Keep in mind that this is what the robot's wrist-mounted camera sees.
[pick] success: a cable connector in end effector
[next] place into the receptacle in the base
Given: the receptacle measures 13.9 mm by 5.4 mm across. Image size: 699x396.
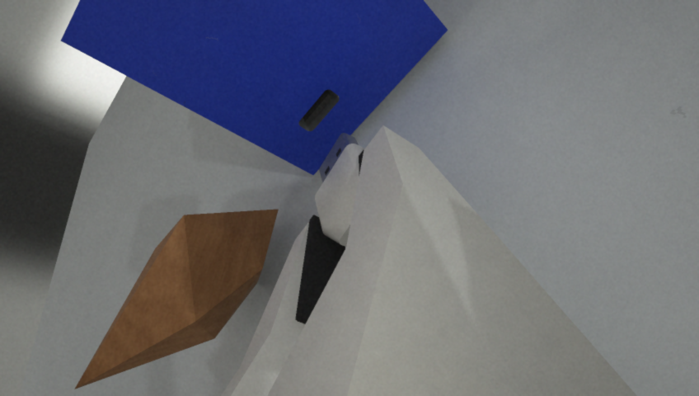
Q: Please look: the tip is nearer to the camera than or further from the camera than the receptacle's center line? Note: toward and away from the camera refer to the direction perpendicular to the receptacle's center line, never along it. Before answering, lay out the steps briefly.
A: Tip at [337, 155], receptacle at [318, 111]
Gap along the axis ≈ 14.4 mm
Pushed straight in, it lands at [324, 127]
Its miss has a component of 17.2 px further from the camera
Scale that way ≈ 2.92 px/mm
Offset = 17.2 / 2.92 = 5.9 mm
=> Further

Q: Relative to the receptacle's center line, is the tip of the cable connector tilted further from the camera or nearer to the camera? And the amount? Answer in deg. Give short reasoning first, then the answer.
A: Tip at [337, 155]
20 mm back along its center line: [352, 196]
If it were straight, that would be at [358, 204]
The difference has a component of 8.8 px nearer to the camera
At about 2.95 px/mm, that's 8.8 / 2.95 = 3.0 mm
Its tail end leans asin(3.0 / 20) = 9° that way, so its tip points further from the camera
=> 9 degrees further

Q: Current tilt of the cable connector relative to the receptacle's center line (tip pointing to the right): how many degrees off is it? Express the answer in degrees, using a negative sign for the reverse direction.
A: 1

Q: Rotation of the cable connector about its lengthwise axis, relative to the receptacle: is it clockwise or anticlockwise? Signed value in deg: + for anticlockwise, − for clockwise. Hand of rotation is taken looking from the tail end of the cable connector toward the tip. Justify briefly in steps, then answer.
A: Across its tip, its midline runs from [325, 174] to [349, 134]
Matched to the receptacle, that would run from [321, 172] to [353, 136]
So it's rolled about 10° anticlockwise
=> 10

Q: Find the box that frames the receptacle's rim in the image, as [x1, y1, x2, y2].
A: [298, 89, 339, 131]

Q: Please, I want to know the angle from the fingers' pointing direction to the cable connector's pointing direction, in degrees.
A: 12
